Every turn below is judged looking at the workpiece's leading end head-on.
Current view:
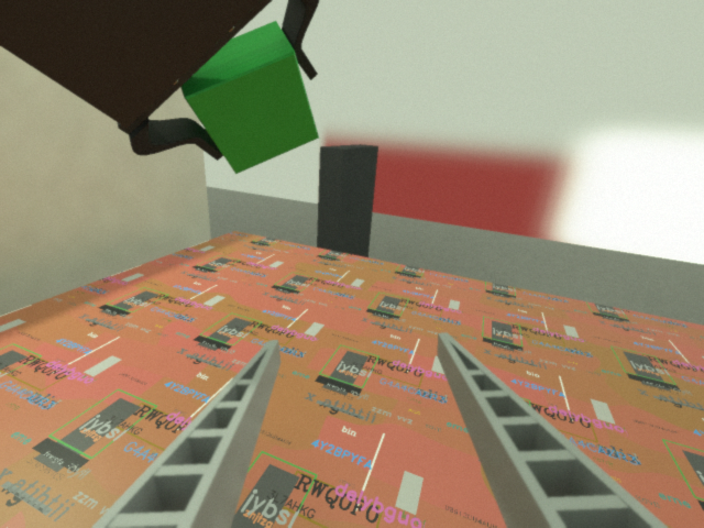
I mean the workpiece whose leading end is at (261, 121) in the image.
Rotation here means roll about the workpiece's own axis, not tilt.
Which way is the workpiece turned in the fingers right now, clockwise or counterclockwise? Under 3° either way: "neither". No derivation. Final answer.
Clockwise
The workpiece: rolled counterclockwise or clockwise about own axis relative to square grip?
Clockwise
